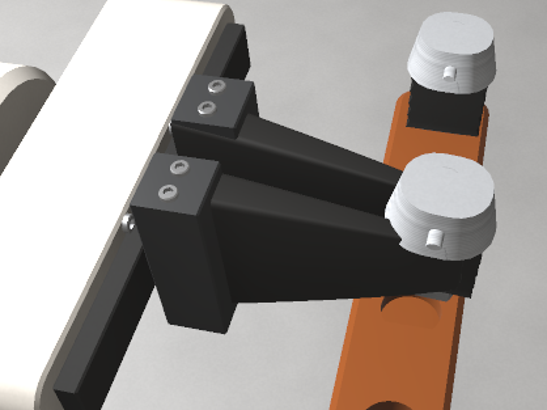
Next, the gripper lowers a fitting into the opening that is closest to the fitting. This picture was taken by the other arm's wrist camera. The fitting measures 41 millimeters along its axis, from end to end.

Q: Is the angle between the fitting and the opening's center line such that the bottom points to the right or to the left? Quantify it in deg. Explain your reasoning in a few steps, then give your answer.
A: Bottom at (427, 284)
30 mm back along its center line: (441, 215)
If it were straight, that would be at (438, 211)
The difference has a component of 2.9 px to the right
At about 4.24 px/mm, that's 2.9 / 4.24 = 0.7 mm
Its tail end leans asin(0.7 / 30) = 1° that way, so its bottom points to the left
So: left, 1 degree
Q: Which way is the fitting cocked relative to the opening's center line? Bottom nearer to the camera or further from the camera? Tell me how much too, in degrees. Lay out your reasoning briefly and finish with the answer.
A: If it were straight, the fitting would be seen about 36° from end-on
It's seen about 34° from end-on
Its tail end leans 36 - 34 = 2° nearer to the camera, so its bottom points further from the camera
So: further, 2 degrees
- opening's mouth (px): (411, 309)
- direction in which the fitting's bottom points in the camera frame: [0.00, 0.58, 0.81]
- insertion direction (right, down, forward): [0.01, 0.61, 0.79]
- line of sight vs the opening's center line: 35 degrees
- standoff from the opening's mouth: 13.1 mm
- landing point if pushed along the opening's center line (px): (422, 312)
